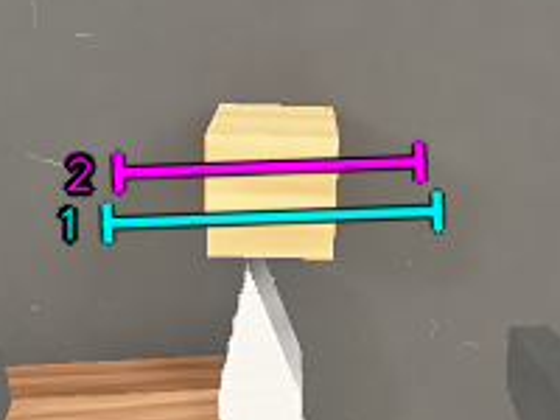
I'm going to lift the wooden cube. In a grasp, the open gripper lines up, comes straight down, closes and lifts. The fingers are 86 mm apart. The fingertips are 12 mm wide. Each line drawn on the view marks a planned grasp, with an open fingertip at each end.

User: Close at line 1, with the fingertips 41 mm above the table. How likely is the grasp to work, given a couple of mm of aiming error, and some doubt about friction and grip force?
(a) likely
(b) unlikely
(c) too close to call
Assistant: b
